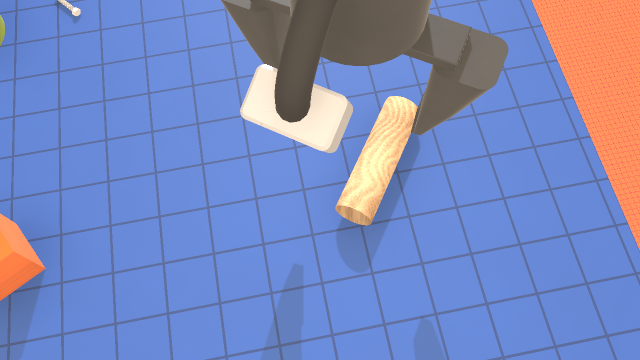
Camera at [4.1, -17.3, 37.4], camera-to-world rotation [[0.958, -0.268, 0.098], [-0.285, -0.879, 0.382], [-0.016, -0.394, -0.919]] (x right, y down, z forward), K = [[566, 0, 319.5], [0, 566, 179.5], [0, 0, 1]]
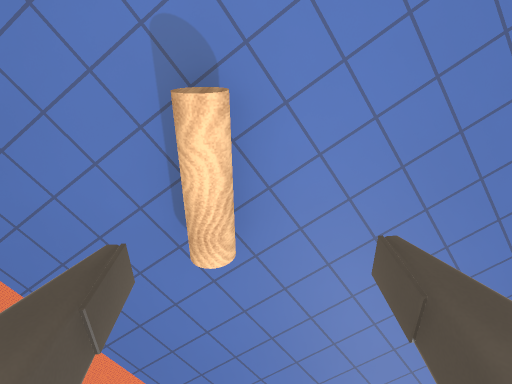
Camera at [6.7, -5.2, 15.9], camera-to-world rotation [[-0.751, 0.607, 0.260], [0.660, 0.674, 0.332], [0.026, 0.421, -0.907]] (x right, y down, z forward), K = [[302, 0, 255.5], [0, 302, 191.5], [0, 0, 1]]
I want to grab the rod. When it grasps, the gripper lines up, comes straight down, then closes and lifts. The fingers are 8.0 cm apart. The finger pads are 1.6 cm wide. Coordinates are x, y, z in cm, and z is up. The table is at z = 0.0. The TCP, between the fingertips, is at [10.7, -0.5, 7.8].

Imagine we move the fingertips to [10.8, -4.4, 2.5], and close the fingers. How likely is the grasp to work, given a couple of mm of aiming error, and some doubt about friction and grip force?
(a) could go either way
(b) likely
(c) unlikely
c
